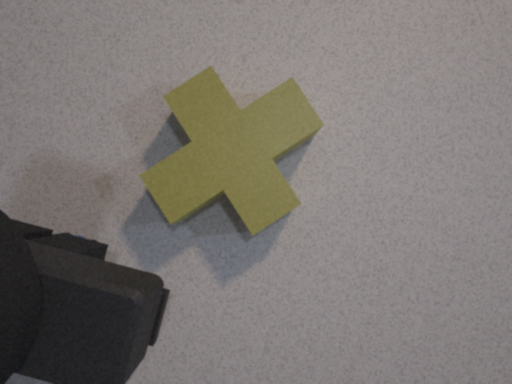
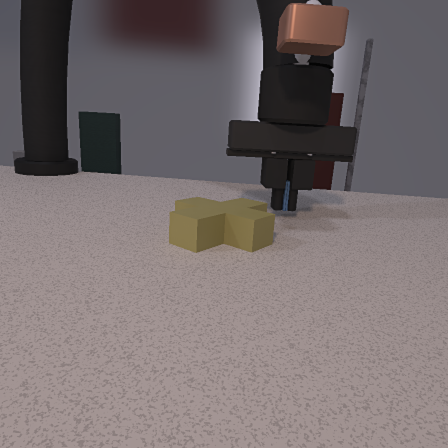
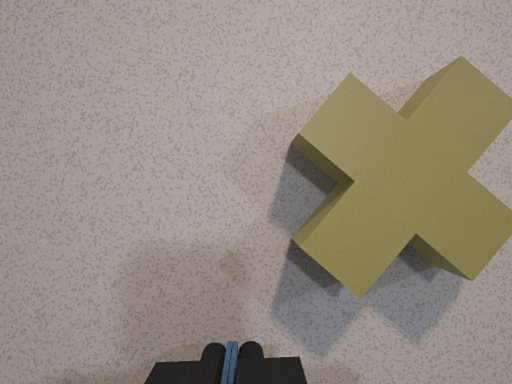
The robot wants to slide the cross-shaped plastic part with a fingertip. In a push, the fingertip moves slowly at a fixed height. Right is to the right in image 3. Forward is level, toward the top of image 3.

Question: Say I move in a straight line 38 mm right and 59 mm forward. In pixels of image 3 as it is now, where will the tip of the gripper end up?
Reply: [332, 212]

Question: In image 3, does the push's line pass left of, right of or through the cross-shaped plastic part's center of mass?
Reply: Left of it

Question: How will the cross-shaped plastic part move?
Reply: It slides, and turns clockwise by about 5° (seen from above).

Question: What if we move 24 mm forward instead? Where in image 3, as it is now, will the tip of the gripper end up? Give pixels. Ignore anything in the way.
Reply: [233, 302]

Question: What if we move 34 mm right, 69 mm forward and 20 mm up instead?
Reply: [333, 187]
